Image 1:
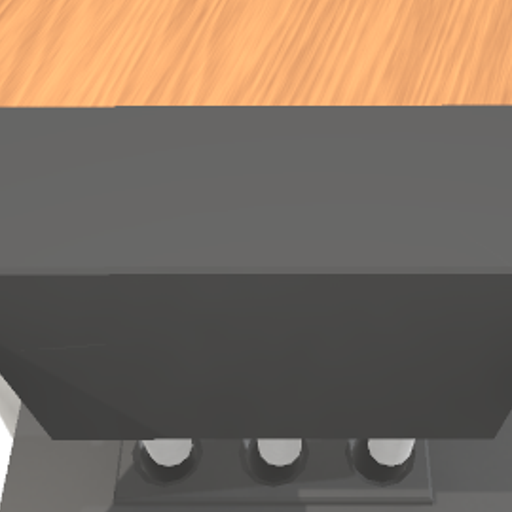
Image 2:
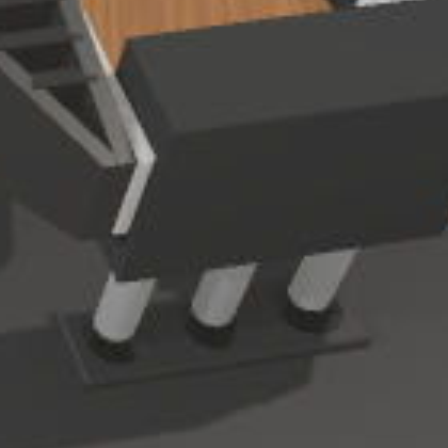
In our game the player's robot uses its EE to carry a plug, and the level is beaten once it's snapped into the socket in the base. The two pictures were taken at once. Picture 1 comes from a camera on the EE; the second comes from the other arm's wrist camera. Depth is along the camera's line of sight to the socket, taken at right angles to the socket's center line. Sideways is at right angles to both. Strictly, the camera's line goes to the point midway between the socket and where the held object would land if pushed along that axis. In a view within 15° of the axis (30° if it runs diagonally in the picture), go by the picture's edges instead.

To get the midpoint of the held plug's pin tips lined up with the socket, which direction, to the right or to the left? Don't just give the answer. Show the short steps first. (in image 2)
Bottom at (212, 309), socket at (212, 322)
Gap along the axis ≈ 2.7 mm
Pushed straight in, it lands at (206, 322)
Its miss has a component of 6.1 px to the left
Scale that way ≈ 8.99 px/mm
Offset = 6.1 / 8.99 = 0.7 mm
So: Right
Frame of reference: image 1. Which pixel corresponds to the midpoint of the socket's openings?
(273, 452)
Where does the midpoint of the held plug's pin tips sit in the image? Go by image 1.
(280, 445)
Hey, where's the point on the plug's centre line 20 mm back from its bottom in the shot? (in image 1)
(273, 361)
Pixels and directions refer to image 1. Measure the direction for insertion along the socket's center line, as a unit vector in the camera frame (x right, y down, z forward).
[0.00, 0.50, 0.86]
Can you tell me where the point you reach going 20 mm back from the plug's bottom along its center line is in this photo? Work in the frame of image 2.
(261, 202)
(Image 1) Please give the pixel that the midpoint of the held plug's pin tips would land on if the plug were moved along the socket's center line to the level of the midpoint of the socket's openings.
(280, 454)
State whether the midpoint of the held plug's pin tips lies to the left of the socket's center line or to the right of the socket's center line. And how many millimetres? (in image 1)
0.7 mm right
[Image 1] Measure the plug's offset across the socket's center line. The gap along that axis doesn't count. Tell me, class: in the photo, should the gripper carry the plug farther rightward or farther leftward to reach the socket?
It should carry it farther leftward.
